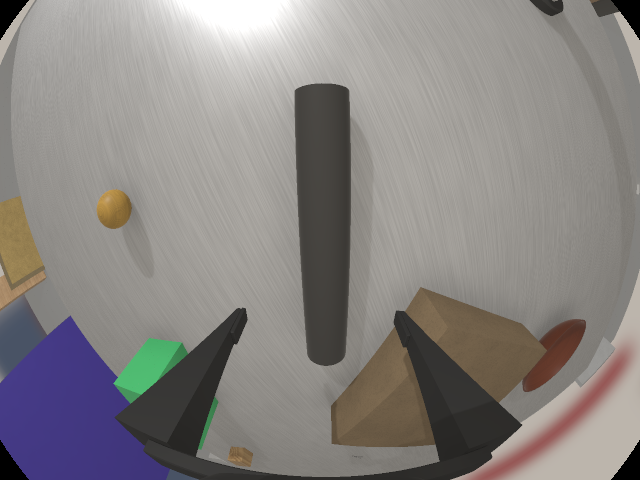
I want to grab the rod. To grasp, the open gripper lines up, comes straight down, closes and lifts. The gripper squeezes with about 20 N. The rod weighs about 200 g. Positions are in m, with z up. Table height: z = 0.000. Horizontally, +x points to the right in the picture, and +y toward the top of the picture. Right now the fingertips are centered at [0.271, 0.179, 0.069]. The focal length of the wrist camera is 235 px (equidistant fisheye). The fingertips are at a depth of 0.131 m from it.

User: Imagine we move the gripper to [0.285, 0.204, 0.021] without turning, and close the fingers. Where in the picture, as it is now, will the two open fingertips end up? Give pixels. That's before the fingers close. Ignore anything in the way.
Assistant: [280, 246] and [400, 248]

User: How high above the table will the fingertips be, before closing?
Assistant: 0.021 m

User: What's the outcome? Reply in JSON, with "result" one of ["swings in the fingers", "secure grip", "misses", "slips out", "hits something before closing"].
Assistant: {"result": "secure grip"}
